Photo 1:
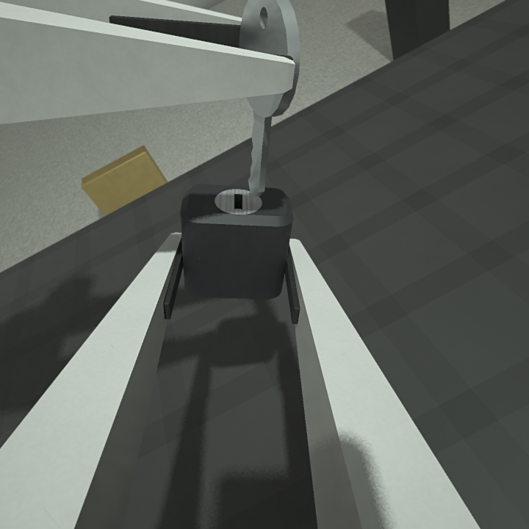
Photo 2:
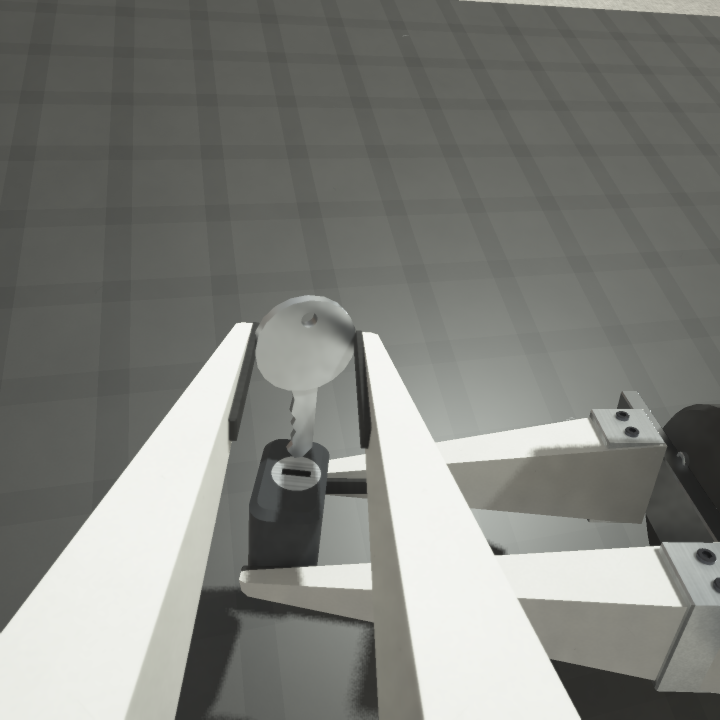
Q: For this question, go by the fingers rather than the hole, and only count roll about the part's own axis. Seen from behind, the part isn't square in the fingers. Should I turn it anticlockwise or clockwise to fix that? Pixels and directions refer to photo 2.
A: clockwise
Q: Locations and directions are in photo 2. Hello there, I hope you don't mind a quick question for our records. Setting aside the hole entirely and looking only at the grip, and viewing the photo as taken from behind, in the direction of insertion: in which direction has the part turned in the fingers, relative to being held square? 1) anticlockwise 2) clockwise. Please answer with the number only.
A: 1
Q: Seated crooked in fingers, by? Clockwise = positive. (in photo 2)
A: -19°
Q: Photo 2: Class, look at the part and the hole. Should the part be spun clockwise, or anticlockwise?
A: clockwise
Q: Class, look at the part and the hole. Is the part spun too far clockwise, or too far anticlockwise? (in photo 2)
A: anticlockwise
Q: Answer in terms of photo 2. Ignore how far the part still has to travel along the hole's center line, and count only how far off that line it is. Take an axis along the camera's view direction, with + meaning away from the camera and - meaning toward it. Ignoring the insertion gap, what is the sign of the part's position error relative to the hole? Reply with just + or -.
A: +
